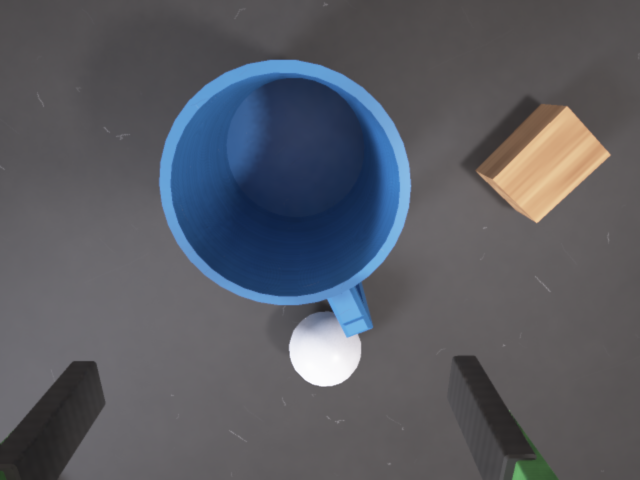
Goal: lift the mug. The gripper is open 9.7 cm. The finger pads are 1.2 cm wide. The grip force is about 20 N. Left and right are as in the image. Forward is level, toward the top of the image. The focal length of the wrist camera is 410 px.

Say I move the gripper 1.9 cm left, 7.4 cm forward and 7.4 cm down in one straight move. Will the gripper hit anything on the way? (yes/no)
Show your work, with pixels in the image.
Path of the gripper's tip: [277, 380] to [234, 93]
Height above the table: 13.8 cm to 6.4 cm
After 5.5 cm, a finger hits the mug at [400, 188].
Answer: yes

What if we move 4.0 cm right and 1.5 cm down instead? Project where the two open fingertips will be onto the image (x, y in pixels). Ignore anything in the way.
[254, 349] and [561, 344]

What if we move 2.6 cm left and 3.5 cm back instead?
[36, 476] and [352, 469]
